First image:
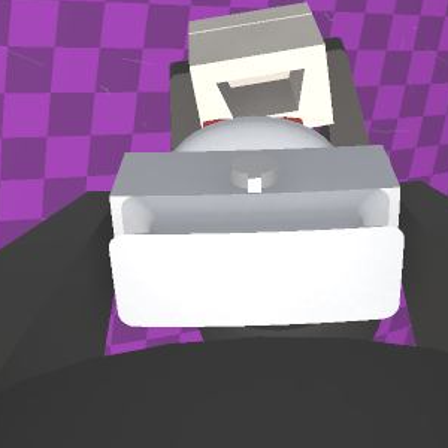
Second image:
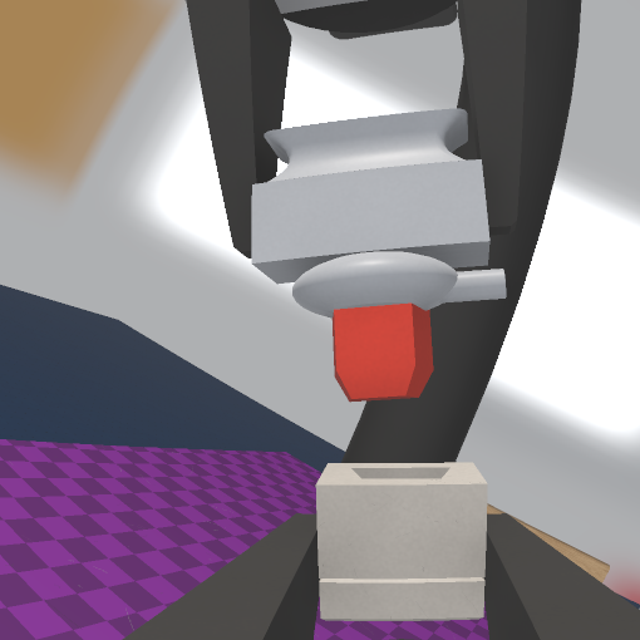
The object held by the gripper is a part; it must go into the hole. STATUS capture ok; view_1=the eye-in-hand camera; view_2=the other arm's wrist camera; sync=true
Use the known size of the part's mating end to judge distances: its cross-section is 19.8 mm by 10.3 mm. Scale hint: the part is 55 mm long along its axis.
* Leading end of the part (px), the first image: (253, 133)
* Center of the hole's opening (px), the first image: (263, 96)
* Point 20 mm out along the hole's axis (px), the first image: (273, 142)
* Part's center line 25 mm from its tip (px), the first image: (254, 187)
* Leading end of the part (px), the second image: (381, 398)
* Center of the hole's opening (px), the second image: (401, 473)
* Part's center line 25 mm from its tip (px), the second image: (374, 270)
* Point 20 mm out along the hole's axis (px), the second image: (400, 368)
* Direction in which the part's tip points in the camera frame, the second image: [0.06, 0.99, -0.10]
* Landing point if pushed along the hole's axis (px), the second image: (381, 473)
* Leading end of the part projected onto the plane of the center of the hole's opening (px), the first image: (247, 100)
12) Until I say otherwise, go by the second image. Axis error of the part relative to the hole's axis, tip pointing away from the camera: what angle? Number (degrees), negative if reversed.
-9
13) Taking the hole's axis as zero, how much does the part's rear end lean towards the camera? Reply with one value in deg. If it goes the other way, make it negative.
-9
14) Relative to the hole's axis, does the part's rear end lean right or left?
Left
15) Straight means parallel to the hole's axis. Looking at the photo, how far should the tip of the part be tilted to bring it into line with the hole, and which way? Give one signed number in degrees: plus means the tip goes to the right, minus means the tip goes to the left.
-3°
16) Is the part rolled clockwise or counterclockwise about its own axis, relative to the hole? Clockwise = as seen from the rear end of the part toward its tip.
Clockwise
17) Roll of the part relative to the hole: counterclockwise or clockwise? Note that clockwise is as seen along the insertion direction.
Clockwise
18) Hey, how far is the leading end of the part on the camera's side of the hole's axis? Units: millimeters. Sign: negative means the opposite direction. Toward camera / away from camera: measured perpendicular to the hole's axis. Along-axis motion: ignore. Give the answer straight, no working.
0.5
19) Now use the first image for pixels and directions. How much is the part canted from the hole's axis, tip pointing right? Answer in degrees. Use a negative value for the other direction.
3
